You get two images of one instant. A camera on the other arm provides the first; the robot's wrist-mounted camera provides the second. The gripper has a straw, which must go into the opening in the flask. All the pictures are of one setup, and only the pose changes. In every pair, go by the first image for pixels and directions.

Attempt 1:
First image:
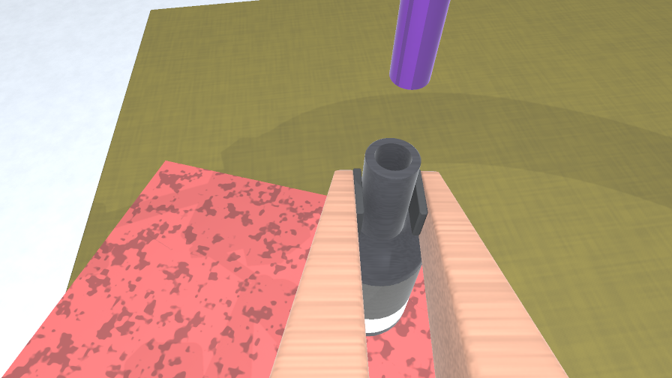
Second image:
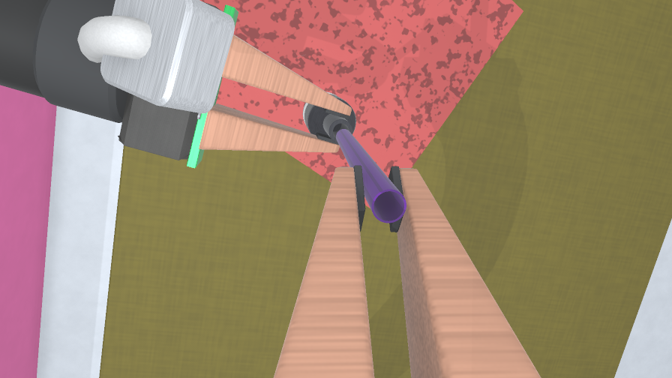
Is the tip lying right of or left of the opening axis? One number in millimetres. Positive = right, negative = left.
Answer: -0.1
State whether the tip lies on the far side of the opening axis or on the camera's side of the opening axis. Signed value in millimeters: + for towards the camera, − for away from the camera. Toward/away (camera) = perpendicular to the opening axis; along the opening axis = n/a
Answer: 3.9
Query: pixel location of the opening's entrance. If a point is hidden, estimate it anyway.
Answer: (393, 156)

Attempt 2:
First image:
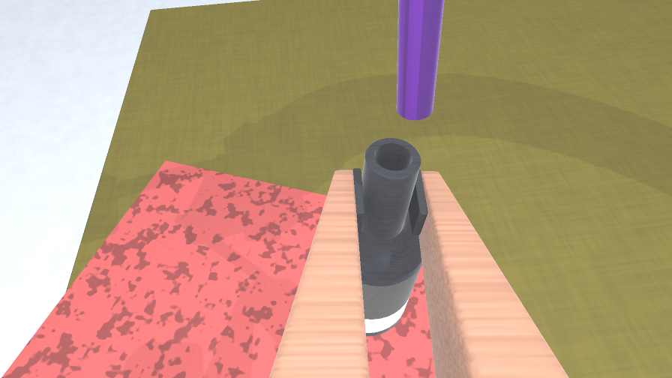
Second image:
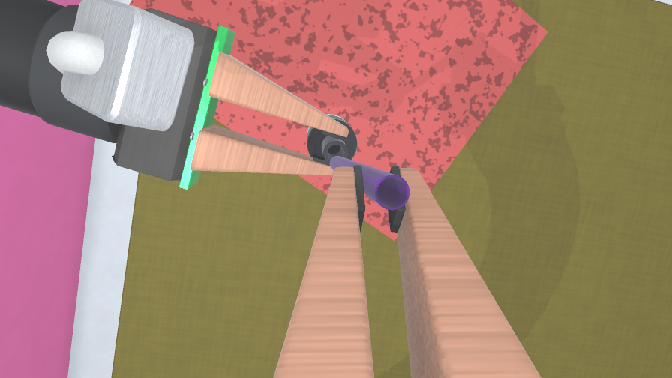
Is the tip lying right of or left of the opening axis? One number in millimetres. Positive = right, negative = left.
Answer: 2.7
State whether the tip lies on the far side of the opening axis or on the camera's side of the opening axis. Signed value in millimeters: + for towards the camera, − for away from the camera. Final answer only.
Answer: -1.4
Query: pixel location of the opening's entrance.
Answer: (393, 156)

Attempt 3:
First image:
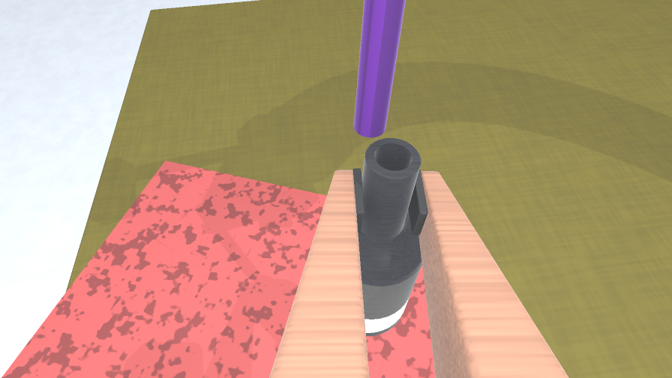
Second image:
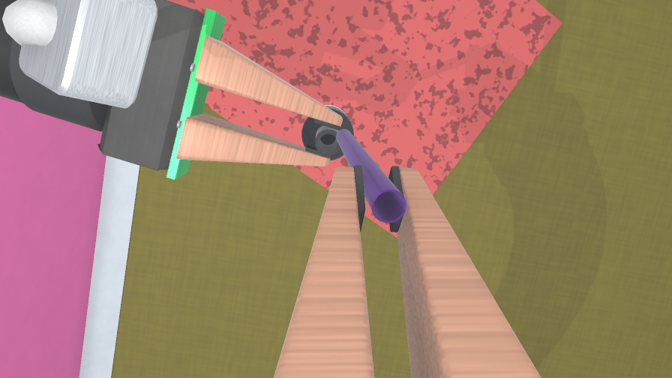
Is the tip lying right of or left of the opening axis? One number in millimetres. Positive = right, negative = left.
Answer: -7.9
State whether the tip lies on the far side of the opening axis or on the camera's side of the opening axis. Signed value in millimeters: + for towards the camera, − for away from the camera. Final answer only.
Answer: -5.7
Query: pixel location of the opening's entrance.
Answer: (393, 156)

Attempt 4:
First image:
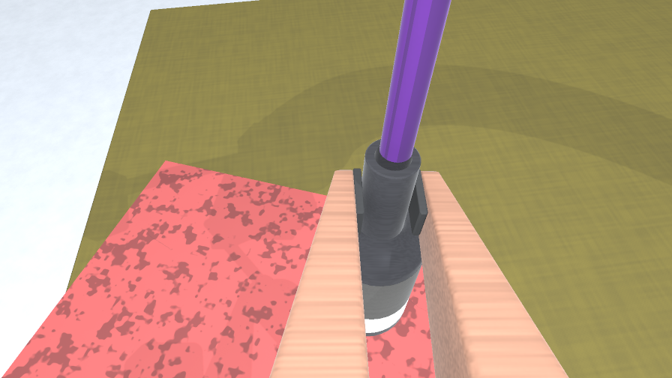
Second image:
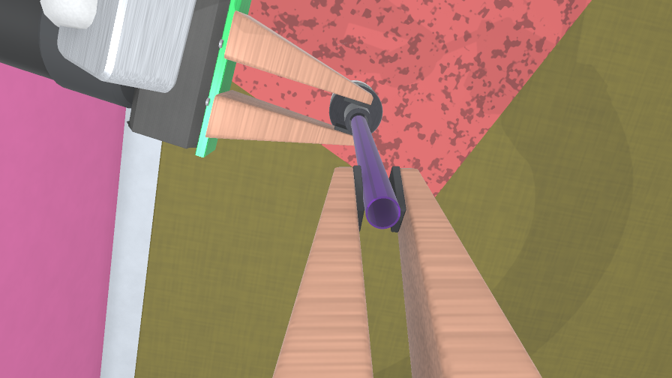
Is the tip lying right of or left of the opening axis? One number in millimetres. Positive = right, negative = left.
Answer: 0.3
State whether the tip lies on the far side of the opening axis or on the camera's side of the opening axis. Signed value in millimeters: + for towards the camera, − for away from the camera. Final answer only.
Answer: -0.2
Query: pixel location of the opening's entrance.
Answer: (393, 156)

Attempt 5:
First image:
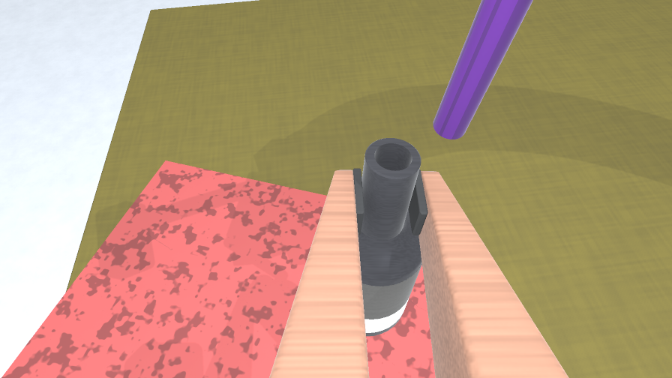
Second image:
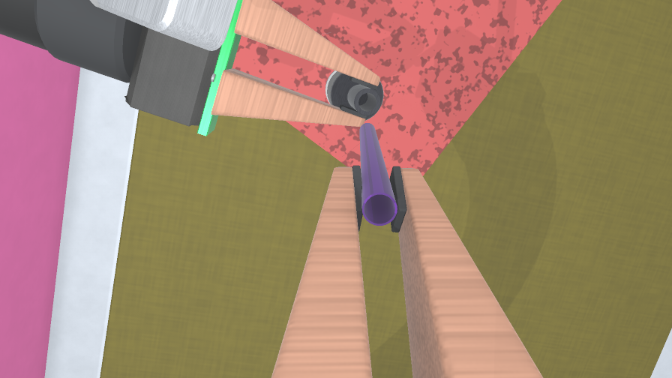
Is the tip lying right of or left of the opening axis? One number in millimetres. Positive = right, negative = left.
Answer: 12.6
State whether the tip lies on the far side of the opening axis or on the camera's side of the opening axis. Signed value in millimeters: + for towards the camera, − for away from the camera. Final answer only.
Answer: -8.7
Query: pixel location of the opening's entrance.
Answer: (393, 156)

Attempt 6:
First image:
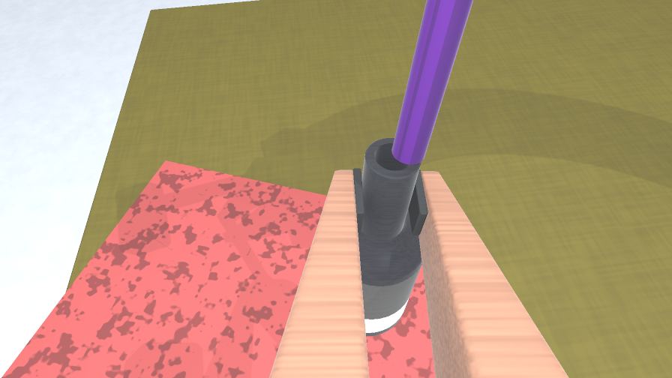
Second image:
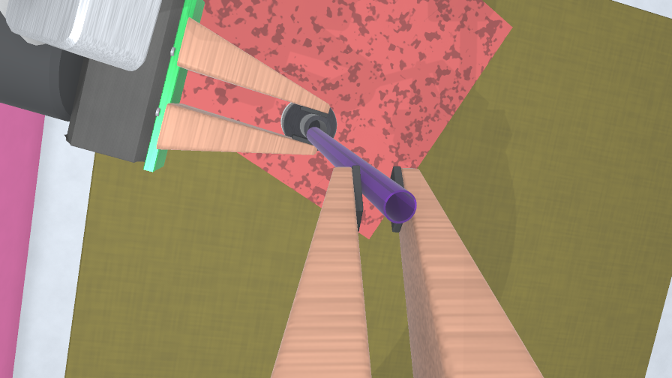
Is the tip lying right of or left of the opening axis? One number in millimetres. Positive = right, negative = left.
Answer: 3.8
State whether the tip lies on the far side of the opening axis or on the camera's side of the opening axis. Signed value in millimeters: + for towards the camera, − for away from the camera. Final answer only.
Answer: 0.3
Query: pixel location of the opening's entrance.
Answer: (393, 156)
